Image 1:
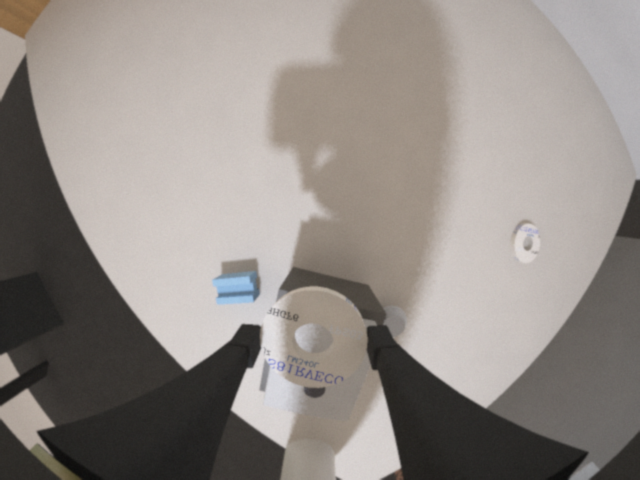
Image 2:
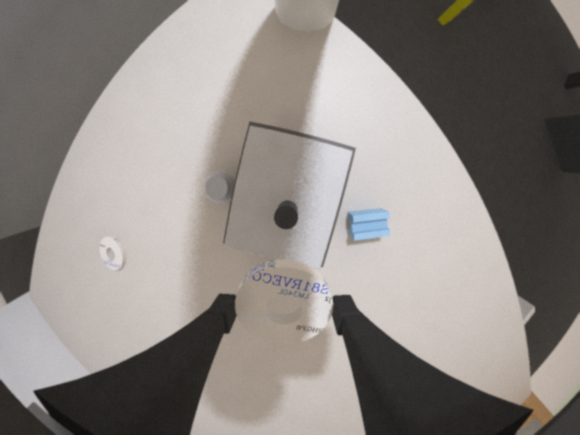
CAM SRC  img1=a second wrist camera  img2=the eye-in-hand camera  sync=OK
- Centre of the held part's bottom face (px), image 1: (314, 335)
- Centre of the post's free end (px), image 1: (314, 390)
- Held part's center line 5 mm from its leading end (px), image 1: (313, 339)
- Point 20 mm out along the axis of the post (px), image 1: (313, 412)
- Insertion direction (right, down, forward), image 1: [-0.01, -0.11, 0.99]
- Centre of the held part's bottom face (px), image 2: (284, 300)
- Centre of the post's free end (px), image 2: (285, 217)
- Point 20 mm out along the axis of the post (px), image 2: (284, 226)
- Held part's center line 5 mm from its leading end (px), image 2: (284, 306)
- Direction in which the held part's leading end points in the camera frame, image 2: [-0.05, -0.28, 0.96]
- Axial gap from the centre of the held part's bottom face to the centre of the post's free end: 10.7 mm
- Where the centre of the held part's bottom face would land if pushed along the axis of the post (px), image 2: (284, 290)
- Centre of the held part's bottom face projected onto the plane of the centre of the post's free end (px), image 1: (315, 326)
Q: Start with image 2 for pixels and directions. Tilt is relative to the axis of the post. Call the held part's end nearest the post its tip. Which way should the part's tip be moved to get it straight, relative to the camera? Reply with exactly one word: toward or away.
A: away
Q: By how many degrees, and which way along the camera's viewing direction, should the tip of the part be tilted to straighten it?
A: 4.5° away from the camera
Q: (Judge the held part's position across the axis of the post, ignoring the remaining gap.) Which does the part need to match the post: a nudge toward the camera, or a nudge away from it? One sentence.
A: It needs a nudge toward the camera.
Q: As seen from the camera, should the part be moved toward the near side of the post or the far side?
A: near
